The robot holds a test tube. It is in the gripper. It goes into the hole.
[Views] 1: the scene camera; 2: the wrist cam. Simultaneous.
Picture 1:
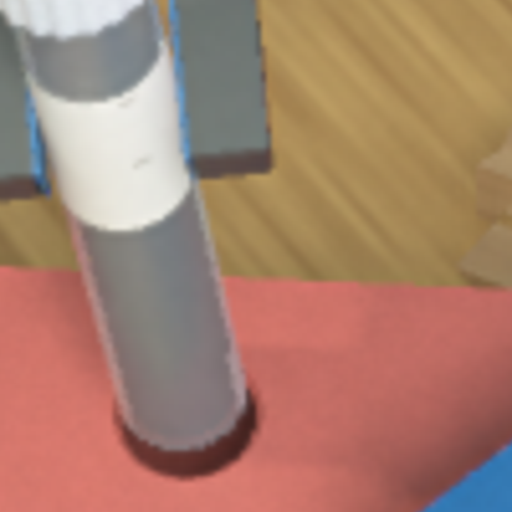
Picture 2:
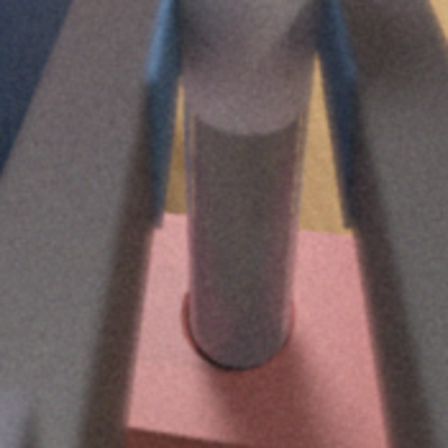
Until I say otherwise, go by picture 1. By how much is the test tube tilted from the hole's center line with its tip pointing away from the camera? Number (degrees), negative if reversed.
1
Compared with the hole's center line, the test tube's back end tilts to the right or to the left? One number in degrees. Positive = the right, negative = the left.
-4
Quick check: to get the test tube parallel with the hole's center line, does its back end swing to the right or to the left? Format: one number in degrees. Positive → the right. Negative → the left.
4
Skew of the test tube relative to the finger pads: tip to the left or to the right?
Right
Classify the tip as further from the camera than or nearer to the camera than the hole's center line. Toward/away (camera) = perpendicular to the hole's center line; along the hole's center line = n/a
Further
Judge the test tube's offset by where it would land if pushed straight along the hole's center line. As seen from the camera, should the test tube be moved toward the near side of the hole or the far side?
near
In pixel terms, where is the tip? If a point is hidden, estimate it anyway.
[183, 396]
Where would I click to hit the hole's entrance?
[188, 413]
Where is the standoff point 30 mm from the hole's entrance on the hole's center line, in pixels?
[172, 280]
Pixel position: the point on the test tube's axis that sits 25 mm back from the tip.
[156, 290]
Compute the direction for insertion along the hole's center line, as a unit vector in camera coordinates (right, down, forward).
[0.09, 0.41, 0.91]
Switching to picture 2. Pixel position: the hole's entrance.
[237, 312]
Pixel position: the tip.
[239, 320]
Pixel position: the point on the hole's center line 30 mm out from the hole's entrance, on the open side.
[226, 193]
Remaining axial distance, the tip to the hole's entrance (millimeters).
1.0 mm
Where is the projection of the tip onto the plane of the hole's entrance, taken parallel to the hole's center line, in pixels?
[240, 323]
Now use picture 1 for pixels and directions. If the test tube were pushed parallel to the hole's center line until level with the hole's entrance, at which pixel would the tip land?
[184, 401]
